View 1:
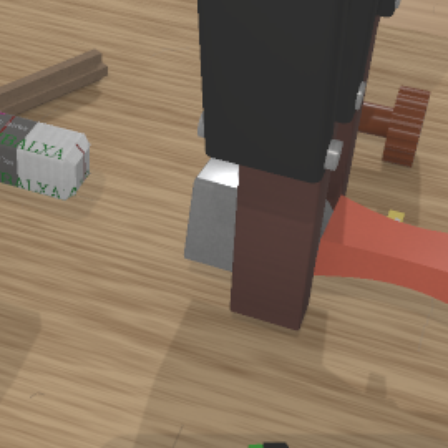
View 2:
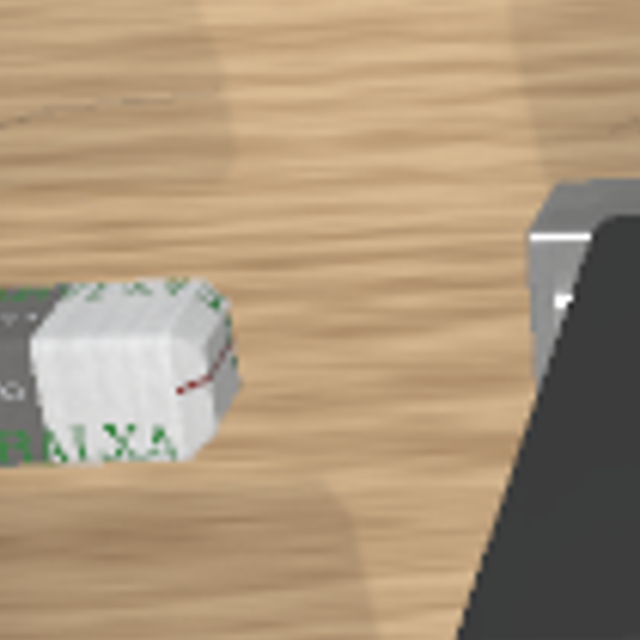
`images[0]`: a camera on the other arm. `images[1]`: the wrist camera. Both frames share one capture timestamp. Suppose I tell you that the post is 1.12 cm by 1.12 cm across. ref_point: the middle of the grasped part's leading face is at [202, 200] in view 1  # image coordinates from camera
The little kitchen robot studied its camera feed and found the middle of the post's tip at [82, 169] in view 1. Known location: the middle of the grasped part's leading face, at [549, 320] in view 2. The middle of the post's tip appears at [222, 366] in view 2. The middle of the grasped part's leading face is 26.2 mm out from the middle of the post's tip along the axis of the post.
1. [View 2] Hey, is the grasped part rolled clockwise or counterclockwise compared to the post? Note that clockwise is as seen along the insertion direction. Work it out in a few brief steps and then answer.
Across its leading end, its midline runs from [541, 203] to [556, 435]
Matched to the post, that would run from [538, 209] to [559, 426]
So it's rolled about 10° clockwise
So: Clockwise
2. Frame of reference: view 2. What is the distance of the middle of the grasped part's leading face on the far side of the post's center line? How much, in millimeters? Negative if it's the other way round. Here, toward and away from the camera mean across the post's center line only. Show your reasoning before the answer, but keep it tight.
View 2: leading end at [549, 320], post at [222, 366]
View 1: leading end at [202, 200], post at [82, 169]
Let g be the gap along the axis, d the offset away from view 2's camera, and s the offset downward in view 2
s ≈ -2.7 mm
In view 2 it looks 25.2 mm out along the axis: 0.96 g + 0.3 d = 25.2
In view 1 it looks -0.3 mm across the axis (down is positive): 0.97 d + 0.24 s = -0.3
Solving: g = 26.1 mm, d = 0.4 mm
So: 0.4
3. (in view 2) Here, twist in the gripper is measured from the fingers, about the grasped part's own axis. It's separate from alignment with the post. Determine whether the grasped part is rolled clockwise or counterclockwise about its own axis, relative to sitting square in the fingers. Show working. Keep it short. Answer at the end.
Across its leading end, its midline runs from [541, 203] to [556, 435]
Square in the fingers, that would run from [537, 215] to [560, 419]
So it's rolled about 16° clockwise
So: Clockwise
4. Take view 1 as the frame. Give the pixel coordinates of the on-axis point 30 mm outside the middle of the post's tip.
[216, 205]
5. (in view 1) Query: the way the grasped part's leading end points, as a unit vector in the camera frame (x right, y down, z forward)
[-0.93, -0.26, 0.26]
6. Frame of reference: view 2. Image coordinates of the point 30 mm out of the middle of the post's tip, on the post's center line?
[596, 352]
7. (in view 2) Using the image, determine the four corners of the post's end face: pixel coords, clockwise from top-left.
[229, 295], [243, 389], [215, 440], [200, 343]
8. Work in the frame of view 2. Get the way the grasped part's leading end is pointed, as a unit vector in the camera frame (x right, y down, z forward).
[-1.00, 0.04, 0.02]
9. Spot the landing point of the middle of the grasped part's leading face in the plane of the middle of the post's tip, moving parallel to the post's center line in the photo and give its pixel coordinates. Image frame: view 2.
[223, 332]
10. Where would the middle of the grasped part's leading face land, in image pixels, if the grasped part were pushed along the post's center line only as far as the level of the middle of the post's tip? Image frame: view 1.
[87, 169]
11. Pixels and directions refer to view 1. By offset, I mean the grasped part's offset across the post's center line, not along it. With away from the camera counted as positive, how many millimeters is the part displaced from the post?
2.7 mm
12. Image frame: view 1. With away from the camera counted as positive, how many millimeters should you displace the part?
-2.7 mm
